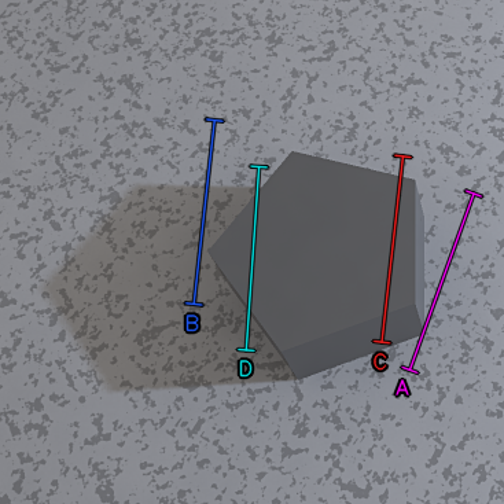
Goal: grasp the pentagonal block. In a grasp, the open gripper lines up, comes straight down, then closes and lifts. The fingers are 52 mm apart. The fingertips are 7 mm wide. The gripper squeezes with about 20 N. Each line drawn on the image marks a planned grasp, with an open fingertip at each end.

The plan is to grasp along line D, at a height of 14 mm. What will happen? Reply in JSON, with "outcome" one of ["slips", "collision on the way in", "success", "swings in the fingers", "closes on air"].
{"outcome": "slips"}
